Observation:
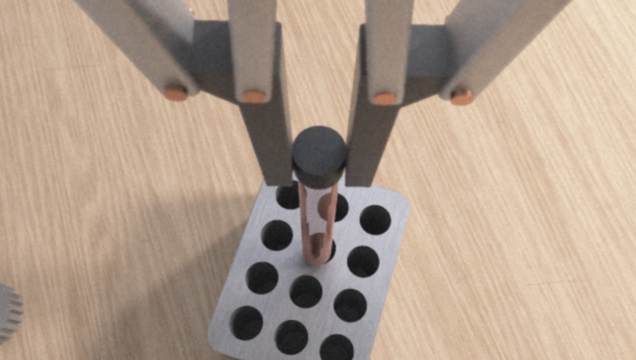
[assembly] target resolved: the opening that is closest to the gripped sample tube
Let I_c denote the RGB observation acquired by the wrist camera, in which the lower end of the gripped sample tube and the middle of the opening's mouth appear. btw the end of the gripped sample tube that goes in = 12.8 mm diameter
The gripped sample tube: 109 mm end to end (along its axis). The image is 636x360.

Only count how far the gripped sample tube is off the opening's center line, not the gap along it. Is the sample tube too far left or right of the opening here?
left
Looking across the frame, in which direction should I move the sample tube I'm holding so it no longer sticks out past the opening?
To the right.
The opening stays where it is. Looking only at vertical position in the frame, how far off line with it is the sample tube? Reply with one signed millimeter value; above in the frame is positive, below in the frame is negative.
-2.3 mm
